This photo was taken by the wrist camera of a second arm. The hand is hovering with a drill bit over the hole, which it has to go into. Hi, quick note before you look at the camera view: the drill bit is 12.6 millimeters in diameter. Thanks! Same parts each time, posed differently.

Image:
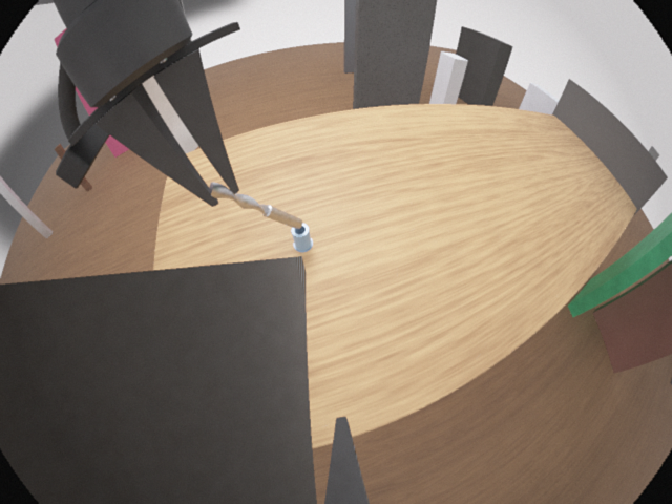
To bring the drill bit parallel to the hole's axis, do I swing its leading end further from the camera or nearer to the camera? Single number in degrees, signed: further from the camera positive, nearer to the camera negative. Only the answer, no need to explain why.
-10

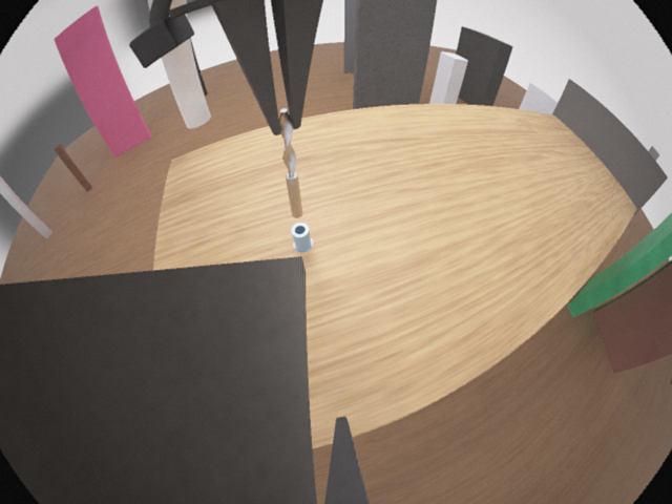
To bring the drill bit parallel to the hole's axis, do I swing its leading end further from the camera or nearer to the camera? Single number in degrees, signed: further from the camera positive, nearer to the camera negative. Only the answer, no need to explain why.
9
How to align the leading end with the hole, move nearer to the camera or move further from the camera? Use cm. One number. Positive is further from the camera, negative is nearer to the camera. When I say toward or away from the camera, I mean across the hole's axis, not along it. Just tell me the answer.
-0.23

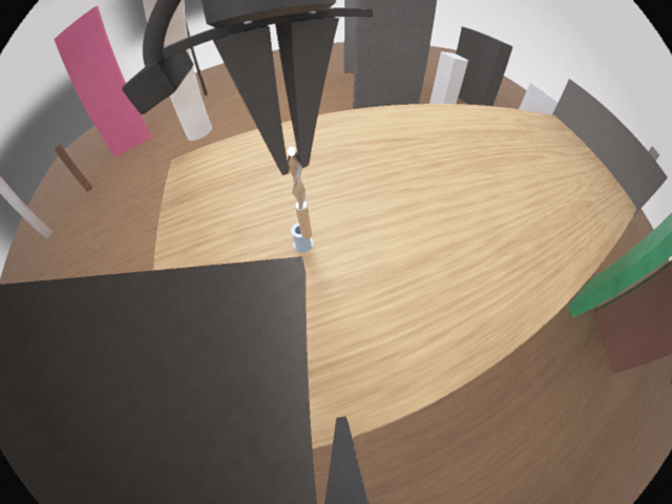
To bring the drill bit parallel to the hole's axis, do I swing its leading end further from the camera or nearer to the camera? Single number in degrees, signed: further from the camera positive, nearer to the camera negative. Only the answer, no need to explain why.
0
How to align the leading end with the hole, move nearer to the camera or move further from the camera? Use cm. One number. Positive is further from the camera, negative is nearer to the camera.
0.99
